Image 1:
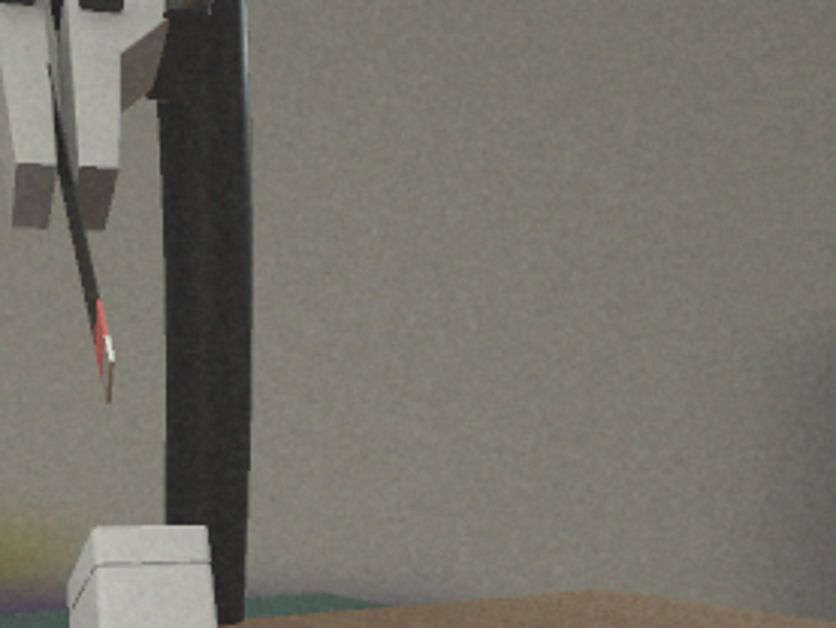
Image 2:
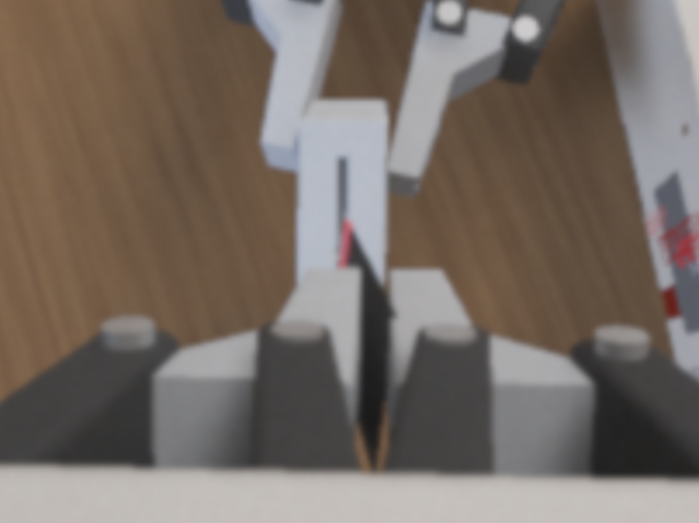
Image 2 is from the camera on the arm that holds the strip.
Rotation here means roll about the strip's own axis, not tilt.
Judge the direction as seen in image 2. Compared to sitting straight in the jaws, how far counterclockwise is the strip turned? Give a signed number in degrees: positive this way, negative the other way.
-7
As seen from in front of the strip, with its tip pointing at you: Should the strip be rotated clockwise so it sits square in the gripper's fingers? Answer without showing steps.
yes
